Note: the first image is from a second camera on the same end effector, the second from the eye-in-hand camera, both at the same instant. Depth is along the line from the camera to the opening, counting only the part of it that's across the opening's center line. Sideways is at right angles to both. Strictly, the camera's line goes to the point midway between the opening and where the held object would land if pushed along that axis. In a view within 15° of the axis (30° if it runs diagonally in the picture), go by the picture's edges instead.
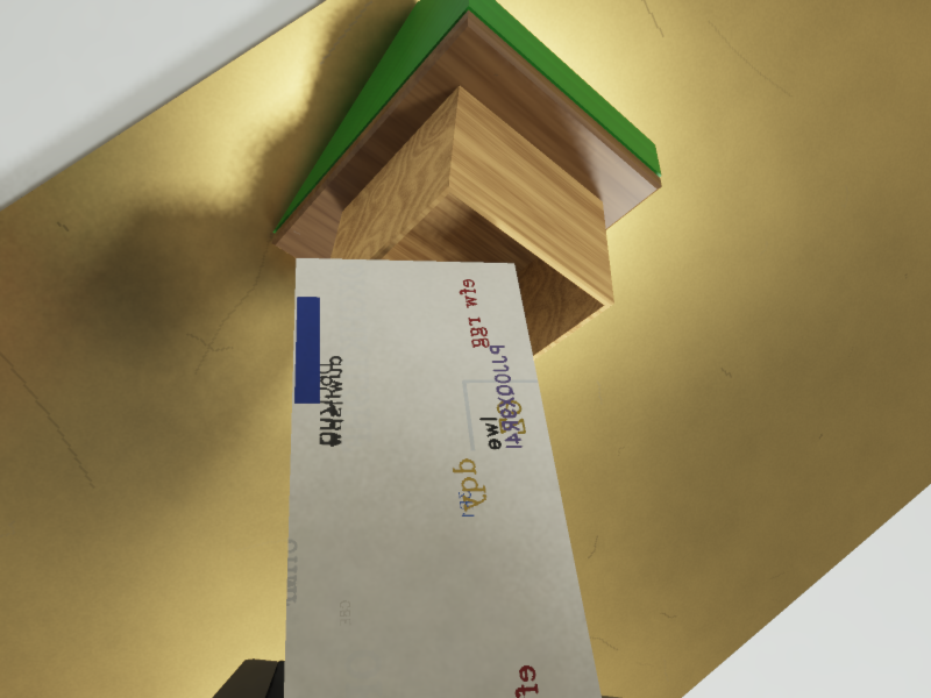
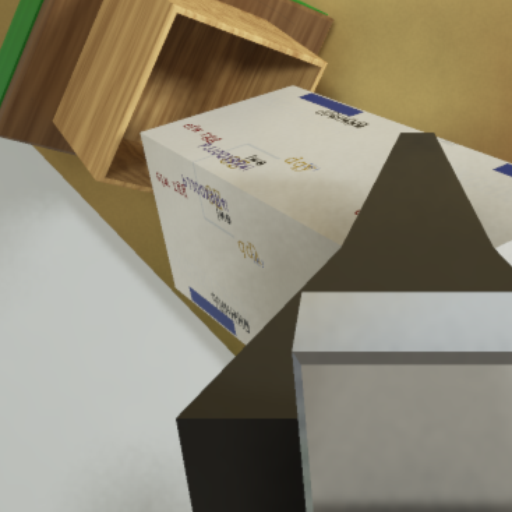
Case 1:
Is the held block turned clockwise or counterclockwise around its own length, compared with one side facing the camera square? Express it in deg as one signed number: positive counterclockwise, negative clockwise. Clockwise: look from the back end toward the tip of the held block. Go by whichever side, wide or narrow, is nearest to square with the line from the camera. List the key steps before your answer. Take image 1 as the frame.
Across its tip, its midline runs from (298, 329) to (495, 331)
Square to the camera, that would run from (299, 337) to (496, 323)
So it's rolled about 7° clockwise
Answer: -7

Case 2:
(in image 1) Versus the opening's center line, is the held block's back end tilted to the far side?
Yes

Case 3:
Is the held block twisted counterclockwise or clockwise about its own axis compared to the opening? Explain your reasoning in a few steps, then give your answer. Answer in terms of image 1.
Across its tip, its midline runs from (298, 329) to (495, 331)
Matched to the opening, that would run from (313, 293) to (473, 362)
So it's rolled about 32° counterclockwise
Answer: Counterclockwise

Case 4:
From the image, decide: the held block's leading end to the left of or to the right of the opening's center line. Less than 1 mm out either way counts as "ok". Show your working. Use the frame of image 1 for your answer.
Tip at (399, 330), opening at (463, 308)
Gap along the axis ≈ 8.8 mm
Pushed straight in, it lands at (404, 294)
Its miss has a component of 59.8 px left
Scale that way ≈ 5.69 px/mm
Offset = 59.8 / 5.69 = 10.5 mm
Answer: Left

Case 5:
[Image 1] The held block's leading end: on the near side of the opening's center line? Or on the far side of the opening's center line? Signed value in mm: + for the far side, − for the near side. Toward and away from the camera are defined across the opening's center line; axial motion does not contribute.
-1.8

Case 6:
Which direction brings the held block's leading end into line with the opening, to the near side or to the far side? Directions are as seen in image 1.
Far side

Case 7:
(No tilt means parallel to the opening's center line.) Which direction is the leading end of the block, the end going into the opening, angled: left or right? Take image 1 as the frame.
left

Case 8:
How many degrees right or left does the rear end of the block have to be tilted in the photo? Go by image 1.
10° left.
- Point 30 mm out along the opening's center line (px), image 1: (452, 445)
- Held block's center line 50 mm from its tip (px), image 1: (421, 628)
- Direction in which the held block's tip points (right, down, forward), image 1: [-0.11, -0.79, 0.60]
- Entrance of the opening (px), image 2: (218, 119)
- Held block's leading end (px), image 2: (234, 185)
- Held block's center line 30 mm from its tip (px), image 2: (314, 229)
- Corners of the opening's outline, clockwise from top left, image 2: (176, 12), (321, 67), (253, 211), (104, 177)
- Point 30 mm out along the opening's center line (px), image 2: (286, 184)
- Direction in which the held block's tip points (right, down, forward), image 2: [-0.61, -0.25, 0.75]
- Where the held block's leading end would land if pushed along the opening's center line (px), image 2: (217, 166)
